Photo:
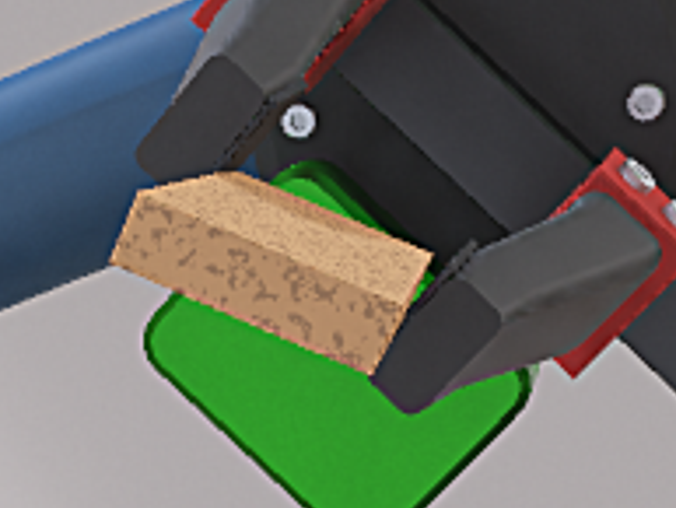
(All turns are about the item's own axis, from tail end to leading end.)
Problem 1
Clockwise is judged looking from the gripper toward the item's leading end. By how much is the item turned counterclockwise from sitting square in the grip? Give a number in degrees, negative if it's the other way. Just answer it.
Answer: -19
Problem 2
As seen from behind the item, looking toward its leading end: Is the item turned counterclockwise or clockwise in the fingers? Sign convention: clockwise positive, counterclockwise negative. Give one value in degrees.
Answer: 19
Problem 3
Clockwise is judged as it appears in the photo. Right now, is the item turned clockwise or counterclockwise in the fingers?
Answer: counterclockwise
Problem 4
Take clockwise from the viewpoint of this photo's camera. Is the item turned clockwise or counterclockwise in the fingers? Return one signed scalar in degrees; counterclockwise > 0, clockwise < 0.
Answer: 19
